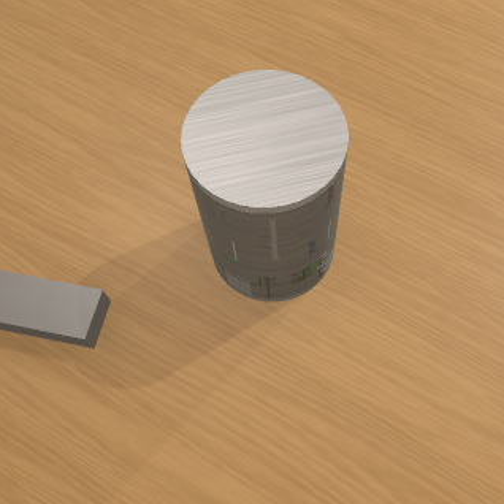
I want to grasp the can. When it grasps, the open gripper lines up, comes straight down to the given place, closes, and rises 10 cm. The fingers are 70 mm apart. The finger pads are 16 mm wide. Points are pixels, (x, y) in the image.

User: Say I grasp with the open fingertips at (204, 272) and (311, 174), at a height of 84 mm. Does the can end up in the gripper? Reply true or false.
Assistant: false
